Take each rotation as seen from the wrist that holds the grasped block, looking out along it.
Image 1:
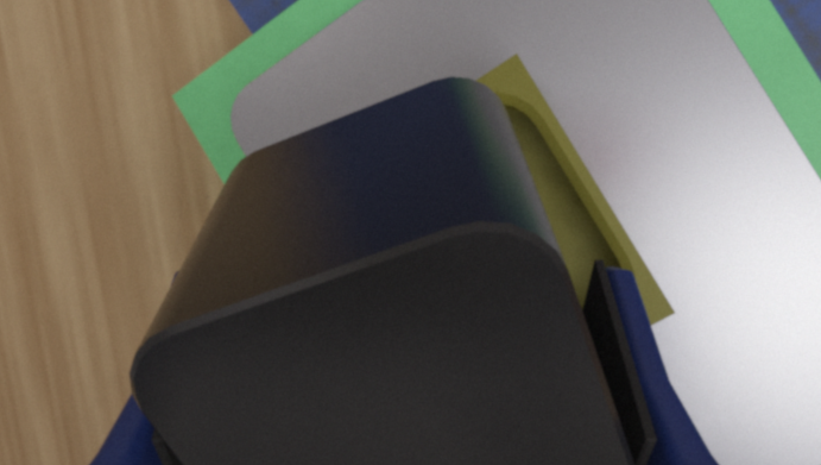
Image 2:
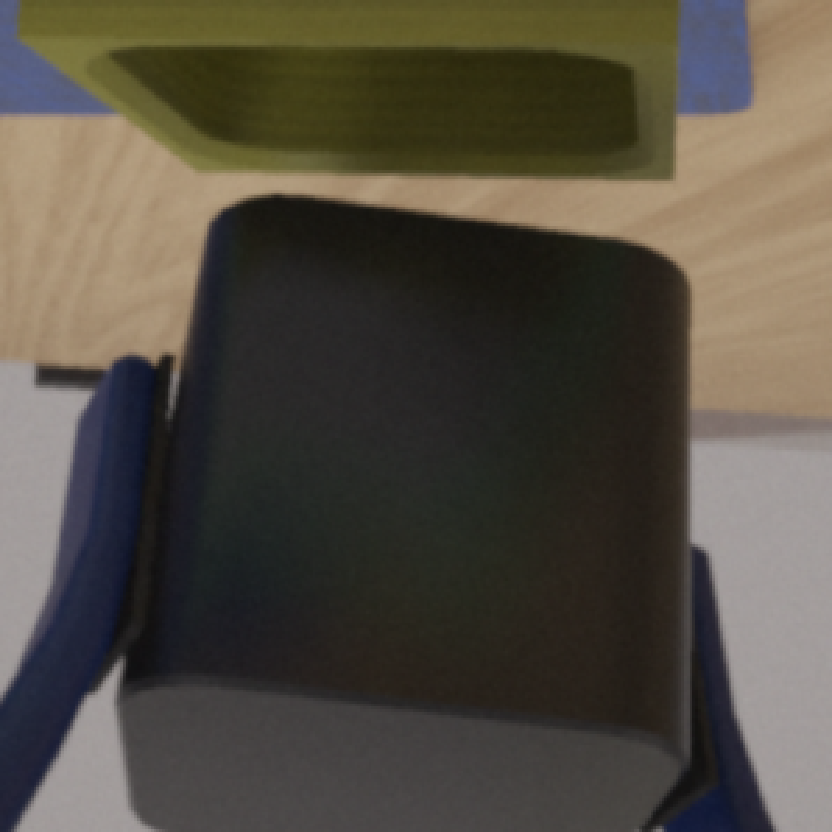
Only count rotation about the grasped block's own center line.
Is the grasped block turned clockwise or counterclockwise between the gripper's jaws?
counterclockwise
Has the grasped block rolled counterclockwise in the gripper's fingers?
yes
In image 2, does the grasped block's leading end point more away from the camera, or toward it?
away
